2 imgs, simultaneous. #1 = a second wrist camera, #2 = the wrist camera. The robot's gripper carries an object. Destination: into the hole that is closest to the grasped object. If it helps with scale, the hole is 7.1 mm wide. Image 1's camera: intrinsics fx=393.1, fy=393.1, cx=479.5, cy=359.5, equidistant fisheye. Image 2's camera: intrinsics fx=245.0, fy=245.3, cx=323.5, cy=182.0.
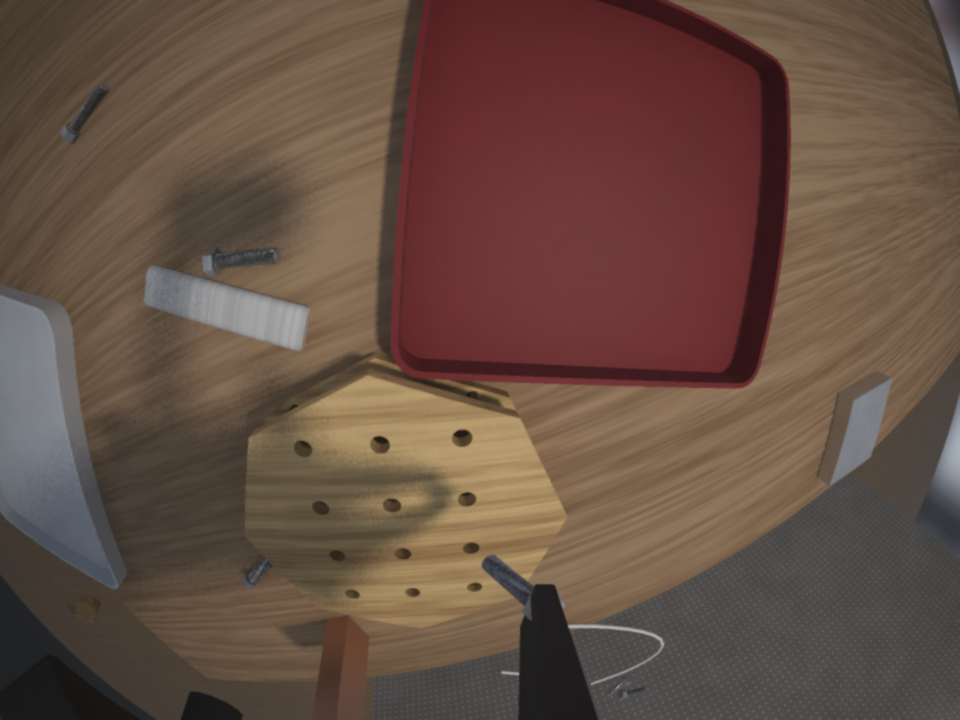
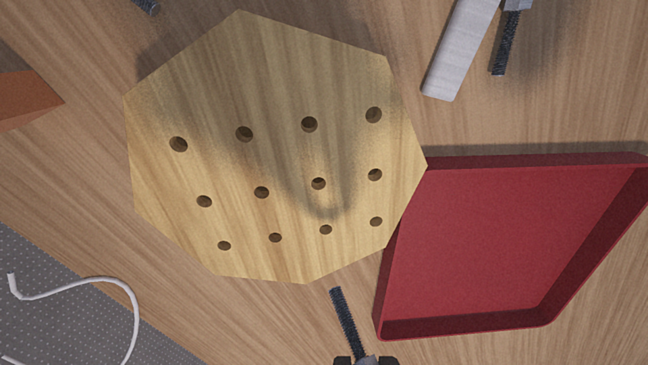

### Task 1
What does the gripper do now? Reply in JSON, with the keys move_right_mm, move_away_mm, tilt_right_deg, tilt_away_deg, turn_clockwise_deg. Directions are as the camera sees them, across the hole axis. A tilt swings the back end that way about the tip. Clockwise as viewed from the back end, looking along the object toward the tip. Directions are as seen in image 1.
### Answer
{"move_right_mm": -3.7, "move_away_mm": -0.5, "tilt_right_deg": -24, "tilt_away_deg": 13, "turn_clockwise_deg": 0}
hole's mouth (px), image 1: (467, 499)
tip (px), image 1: (489, 562)
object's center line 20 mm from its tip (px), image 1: (526, 593)
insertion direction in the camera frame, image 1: [-0.12, -0.31, 0.94]
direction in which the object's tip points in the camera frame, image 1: [-0.48, -0.03, 0.88]
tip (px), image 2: (334, 288)
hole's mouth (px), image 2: (325, 229)
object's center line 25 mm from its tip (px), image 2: (360, 357)
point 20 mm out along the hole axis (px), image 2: (330, 258)
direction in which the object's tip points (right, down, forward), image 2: [-0.36, -0.73, 0.58]
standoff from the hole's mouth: 32.9 mm
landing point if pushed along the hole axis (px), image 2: (326, 235)
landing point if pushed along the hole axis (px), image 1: (476, 498)
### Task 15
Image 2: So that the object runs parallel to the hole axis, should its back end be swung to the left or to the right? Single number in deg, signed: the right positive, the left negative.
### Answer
-14
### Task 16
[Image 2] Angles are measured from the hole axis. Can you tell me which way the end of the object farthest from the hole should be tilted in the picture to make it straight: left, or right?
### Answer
Left
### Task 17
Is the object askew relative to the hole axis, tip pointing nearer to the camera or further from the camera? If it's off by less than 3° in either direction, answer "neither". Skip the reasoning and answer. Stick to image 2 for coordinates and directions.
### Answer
nearer
